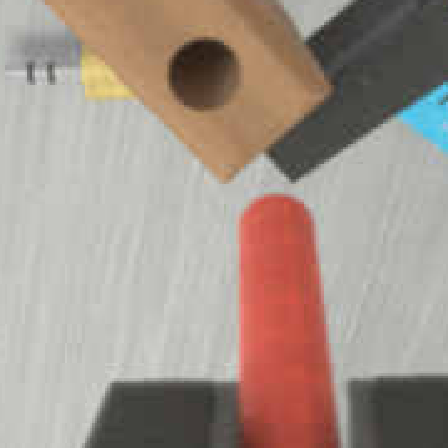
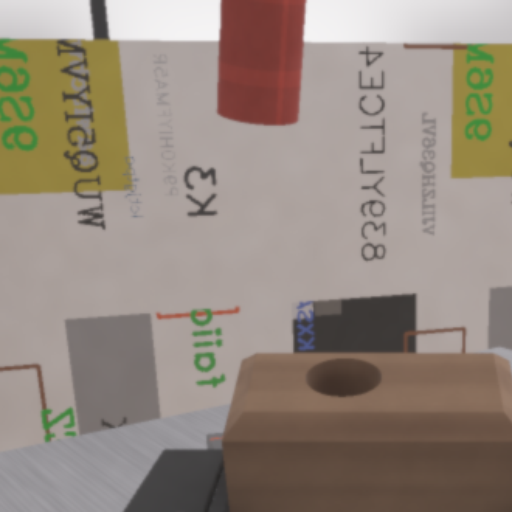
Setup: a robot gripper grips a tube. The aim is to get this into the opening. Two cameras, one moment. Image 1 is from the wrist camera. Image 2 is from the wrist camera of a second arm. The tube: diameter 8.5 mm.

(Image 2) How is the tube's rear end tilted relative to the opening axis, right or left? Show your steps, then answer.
Tip at (257, 115)
10 mm back along its center line: (263, 12)
If it were straight, that would be at (250, 12)
The difference has a component of 12.9 px right
At about 10.11 px/mm, that's 12.9 / 10.11 = 1.3 mm
Its rear end leans asin(1.3 / 10) = 7° that way, so its tip points left
Answer: right
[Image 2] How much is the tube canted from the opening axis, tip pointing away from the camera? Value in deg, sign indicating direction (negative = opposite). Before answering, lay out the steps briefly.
Tip at (257, 115)
10 mm back along its center line: (263, 12)
If it were straight, that would be at (250, 12)
The difference has a component of 1.4 px away from the camera
At about 1.98 px/mm, that's 1.4 / 1.98 = 0.7 mm
Its rear end leans asin(0.7 / 10) = 4° that way, so its tip points towards the camera
Answer: -4
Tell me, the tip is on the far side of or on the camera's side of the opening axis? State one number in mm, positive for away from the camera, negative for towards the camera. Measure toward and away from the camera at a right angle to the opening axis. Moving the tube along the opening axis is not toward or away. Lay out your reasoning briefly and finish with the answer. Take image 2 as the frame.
Image 2: tip at (257, 115), opening at (343, 376)
Image 1: tip at (276, 229), opening at (204, 75)
Let g be the gap along the axis, d the offset away from image 2's camera, and s the offset to the right in image 2
s ≈ -8.1 mm
In image 2 it looks 27.6 mm out along the axis: 0.86 g + 0.5 d + 0.02 s = 27.6
In image 1 it looks 1.2 mm across the axis (right is positive): -0.89 d - 0.45 s = 1.2
Solving: g = 30.7 mm, d = 2.7 mm
Answer: 2.7
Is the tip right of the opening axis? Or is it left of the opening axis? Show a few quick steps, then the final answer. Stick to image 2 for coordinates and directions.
Tip at (257, 115), opening at (343, 376)
Gap along the axis ≈ 30.5 mm
Pushed straight in, it lands at (277, 369)
Its miss has a component of 65.9 px left
Scale that way ≈ 8.17 px/mm
Offset = 65.9 / 8.17 = 8.1 mm
Answer: left
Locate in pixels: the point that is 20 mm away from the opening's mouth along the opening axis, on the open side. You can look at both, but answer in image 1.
(227, 132)
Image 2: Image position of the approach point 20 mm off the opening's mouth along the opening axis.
(338, 219)
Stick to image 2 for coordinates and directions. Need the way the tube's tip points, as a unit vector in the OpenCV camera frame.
[-0.12, 0.85, 0.51]
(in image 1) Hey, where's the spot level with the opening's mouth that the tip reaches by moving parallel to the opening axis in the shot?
(237, 131)
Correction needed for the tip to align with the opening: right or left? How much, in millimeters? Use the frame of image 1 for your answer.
1.1 mm left
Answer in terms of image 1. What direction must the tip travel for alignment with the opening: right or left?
left
